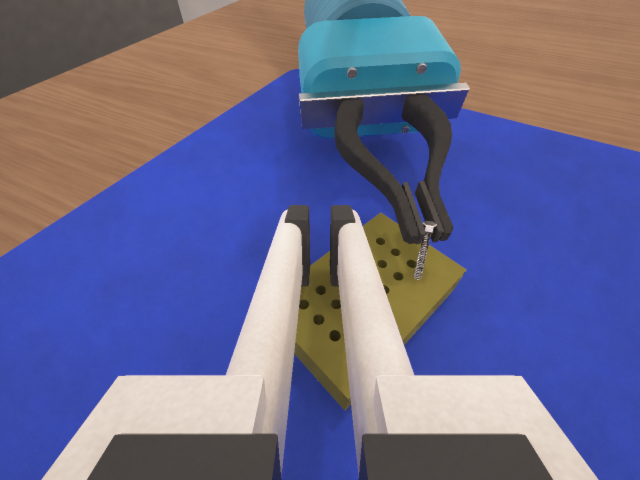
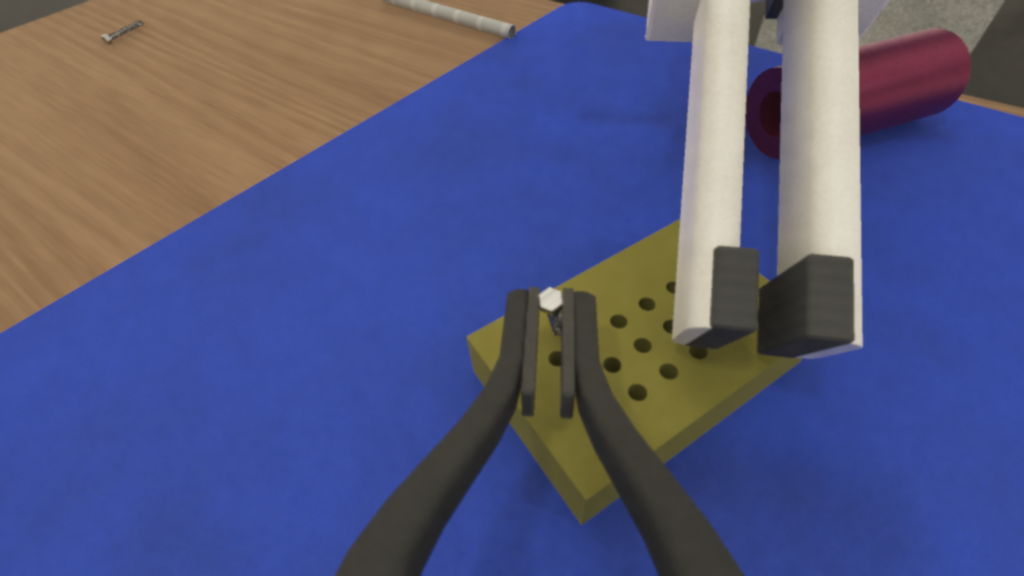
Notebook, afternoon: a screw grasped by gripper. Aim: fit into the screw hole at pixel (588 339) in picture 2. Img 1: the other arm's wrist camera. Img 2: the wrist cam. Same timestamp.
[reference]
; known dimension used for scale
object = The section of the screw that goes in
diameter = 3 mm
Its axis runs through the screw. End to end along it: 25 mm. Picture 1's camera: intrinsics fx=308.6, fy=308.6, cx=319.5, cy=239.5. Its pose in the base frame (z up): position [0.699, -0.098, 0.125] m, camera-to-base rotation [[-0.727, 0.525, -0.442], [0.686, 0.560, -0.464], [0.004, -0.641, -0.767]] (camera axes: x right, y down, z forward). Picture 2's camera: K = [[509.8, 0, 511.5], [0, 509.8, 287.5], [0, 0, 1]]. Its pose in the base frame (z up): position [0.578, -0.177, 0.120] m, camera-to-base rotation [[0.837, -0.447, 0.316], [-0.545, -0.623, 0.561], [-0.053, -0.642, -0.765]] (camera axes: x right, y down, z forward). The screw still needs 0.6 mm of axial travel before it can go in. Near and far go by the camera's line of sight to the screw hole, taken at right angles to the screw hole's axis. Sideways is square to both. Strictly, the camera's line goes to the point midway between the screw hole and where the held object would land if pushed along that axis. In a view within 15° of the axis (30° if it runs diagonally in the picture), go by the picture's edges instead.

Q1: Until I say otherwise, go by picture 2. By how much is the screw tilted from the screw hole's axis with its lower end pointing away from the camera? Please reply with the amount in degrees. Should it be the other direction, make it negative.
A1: 21.3
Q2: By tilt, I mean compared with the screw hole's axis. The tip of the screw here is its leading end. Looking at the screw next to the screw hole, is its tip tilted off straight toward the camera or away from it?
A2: Its tip is tilted off away from the camera.
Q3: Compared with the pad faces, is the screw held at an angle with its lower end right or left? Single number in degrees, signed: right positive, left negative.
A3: 5.3
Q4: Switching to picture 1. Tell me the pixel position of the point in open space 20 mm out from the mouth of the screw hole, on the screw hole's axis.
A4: [409, 246]
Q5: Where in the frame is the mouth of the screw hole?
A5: [398, 276]
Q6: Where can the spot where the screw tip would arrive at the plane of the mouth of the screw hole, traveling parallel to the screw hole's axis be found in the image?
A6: [416, 278]
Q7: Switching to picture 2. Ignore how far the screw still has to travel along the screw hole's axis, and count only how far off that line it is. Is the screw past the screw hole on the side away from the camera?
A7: Yes
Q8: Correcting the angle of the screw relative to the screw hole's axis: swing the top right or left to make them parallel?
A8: Right
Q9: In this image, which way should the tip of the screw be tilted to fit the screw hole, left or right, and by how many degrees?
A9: Left, 3.0 degrees
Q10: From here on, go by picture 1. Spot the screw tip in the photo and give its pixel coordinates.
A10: [417, 277]
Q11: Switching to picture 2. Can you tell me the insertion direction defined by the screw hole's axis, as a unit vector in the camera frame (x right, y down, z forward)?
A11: [0.05, 0.64, 0.77]
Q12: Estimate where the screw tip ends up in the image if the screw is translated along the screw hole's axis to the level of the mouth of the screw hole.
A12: [558, 332]
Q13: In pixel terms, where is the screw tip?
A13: [558, 330]
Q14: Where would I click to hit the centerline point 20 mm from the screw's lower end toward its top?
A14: [552, 306]
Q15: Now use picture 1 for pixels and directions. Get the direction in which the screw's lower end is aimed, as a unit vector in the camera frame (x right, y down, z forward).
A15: [-0.04, 0.88, 0.48]
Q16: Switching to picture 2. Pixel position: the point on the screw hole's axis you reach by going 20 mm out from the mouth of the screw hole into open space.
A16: [594, 285]
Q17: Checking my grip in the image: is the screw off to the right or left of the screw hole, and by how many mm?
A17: Left, 7 mm
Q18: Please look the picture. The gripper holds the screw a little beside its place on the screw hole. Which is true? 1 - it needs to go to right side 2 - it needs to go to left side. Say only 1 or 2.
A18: 1
